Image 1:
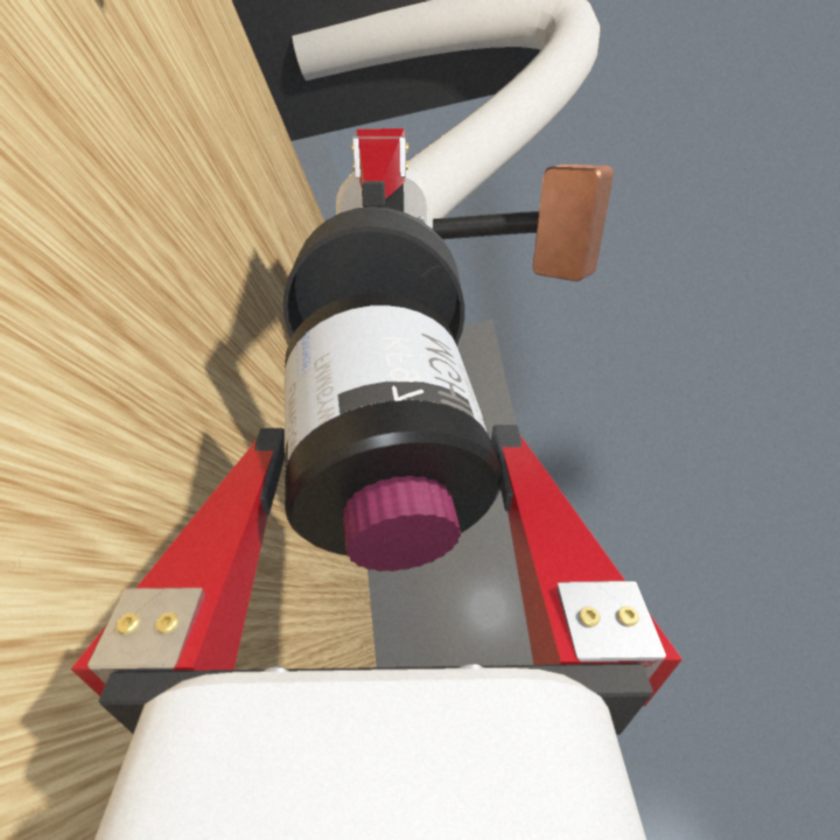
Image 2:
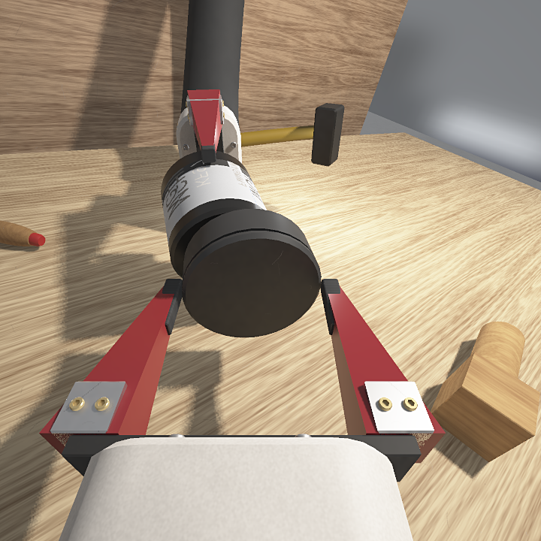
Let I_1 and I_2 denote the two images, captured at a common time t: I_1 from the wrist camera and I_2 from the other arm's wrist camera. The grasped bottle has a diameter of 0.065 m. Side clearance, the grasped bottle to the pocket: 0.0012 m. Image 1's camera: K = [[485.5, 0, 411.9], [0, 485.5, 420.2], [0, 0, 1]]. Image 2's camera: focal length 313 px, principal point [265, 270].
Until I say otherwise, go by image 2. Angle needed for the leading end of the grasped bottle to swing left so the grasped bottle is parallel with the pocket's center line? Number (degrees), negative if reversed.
+7.6
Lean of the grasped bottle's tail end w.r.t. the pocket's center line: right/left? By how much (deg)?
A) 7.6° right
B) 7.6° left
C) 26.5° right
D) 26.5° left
B
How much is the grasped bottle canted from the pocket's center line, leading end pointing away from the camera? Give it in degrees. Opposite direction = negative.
+9.8
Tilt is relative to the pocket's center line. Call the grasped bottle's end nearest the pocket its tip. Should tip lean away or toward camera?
toward
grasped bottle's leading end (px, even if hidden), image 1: [371, 362]
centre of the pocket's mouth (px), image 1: [374, 318]
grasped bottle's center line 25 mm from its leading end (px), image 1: [380, 409]
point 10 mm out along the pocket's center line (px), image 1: [373, 331]
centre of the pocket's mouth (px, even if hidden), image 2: [248, 265]
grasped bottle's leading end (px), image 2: [227, 254]
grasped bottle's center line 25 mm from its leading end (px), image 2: [218, 227]
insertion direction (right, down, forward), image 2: [0.16, 0.63, -0.76]
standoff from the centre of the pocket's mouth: 13.8 mm
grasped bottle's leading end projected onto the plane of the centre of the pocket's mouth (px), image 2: [228, 268]
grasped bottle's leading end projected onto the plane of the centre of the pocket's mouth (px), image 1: [373, 343]
